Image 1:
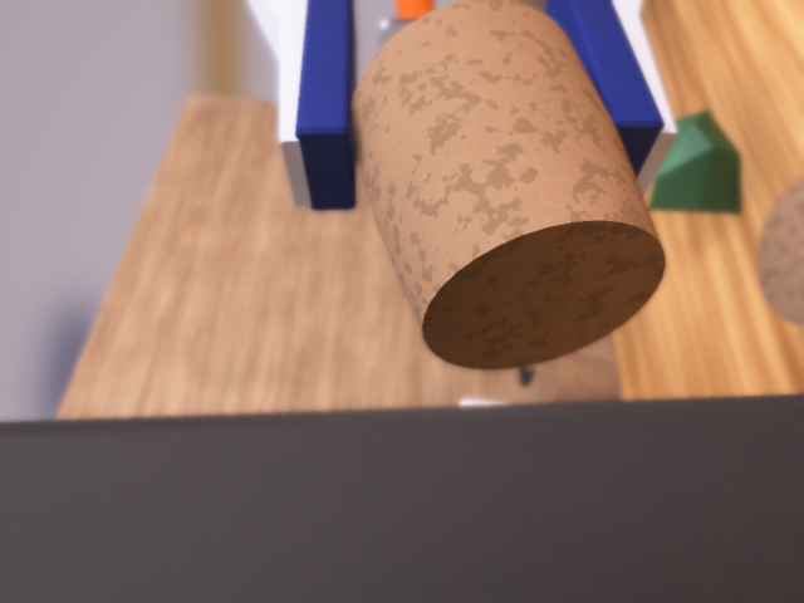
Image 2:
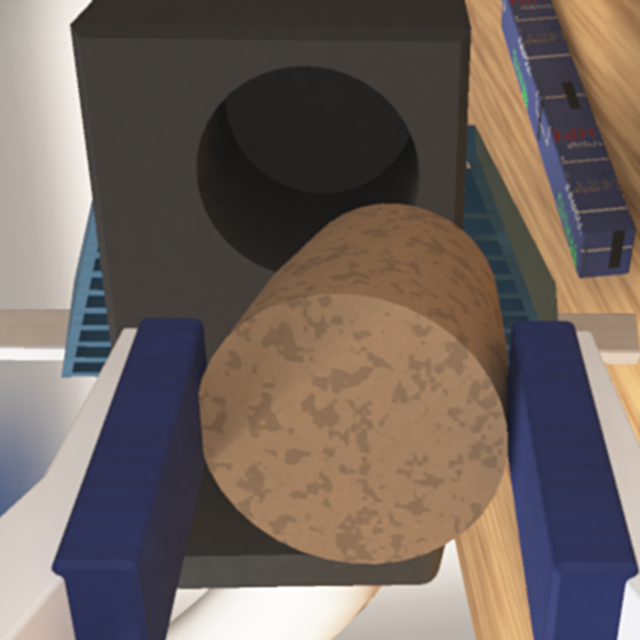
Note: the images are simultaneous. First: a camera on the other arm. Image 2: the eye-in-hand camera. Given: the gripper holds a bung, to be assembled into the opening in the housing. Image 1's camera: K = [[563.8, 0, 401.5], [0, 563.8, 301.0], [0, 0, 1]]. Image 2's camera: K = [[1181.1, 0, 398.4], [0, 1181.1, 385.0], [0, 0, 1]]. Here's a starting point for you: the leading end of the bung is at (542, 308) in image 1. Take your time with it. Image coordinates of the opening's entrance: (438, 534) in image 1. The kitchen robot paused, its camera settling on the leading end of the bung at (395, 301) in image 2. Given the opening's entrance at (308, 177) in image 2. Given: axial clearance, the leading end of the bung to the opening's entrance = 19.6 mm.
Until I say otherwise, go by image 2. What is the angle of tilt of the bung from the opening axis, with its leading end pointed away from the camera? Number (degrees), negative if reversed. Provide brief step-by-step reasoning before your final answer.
If it were straight, the bung would be seen about 27° from end-on
It's seen about 26° from end-on
Its tail end leans 27 - 26 = 1° closer to the camera, so its leading end points farther from the camera
So: +1
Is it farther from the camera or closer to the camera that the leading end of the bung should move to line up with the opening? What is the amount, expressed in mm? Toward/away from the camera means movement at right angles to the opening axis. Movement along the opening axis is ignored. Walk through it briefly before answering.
Image 2: leading end at (395, 301), opening at (308, 177)
Image 1: leading end at (542, 308), opening at (438, 534)
Let g be the gap along the axis, d the offset away from image 2's camera, and s the offset to the right in image 2
s ≈ 12.2 mm
In image 2 it looks 12.9 mm out along the axis: 0.36 g + 0.93 d - 0.1 s = 12.9
In image 1 it looks 20.7 mm out along the axis: 0.98 g + 0.2 d = 20.7
Solving: g = 19.6 mm, d = 7.6 mm
So: Closer, 7.6 mm
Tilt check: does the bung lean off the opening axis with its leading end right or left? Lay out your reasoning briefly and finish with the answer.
Leading end at (395, 301)
30 mm back along its center line: (353, 427)
If it were straight, that would be at (396, 435)
The difference has a component of 43.7 px left
At about 9.94 px/mm, that's 43.7 / 9.94 = 4.4 mm
Its tail end leans asin(4.4 / 30) = 8° that way, so its leading end points right
So: Right
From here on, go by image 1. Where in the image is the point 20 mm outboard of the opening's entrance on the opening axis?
(425, 349)
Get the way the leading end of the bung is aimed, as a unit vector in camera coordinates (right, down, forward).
[0.18, 0.80, -0.57]
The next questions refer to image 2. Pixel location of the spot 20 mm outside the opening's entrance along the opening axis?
(298, 237)
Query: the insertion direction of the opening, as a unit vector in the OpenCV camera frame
[-0.01, -0.51, 0.86]
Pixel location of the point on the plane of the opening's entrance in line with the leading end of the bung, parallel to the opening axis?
(394, 236)
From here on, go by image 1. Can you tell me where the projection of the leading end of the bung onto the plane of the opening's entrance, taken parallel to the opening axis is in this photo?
(585, 505)
